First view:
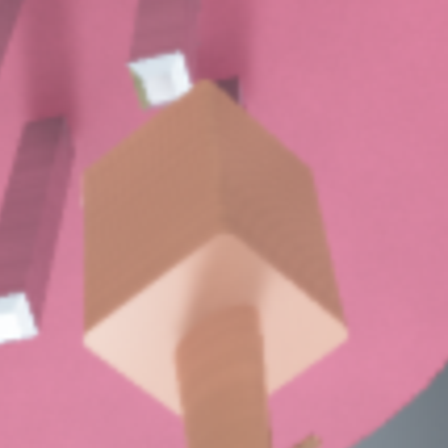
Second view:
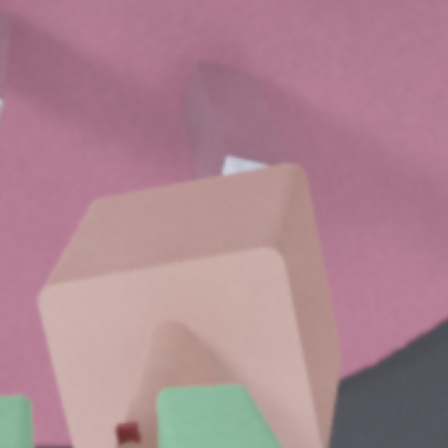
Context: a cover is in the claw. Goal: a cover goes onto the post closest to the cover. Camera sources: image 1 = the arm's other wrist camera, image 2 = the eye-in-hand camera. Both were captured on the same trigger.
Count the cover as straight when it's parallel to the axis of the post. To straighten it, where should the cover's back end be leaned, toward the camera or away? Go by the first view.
It should be leaned toward the camera.
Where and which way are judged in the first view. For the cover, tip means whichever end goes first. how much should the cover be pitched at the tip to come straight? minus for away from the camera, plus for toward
-8°
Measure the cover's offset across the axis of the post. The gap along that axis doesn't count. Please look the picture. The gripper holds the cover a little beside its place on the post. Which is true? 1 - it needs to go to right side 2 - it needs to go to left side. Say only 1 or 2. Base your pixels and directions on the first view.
2
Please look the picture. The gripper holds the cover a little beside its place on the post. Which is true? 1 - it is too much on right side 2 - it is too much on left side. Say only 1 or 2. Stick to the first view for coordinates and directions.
1
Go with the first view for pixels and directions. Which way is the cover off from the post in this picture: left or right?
right
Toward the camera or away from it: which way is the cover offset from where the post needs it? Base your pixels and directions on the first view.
Away
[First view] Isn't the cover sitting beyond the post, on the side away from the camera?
Yes
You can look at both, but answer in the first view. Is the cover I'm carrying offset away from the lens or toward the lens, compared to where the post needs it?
It's offset away from the lens.
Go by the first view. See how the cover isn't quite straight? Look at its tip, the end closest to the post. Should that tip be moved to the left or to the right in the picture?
Right
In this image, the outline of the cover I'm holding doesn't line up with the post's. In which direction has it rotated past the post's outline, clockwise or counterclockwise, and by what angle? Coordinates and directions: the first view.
Counterclockwise, 28°.
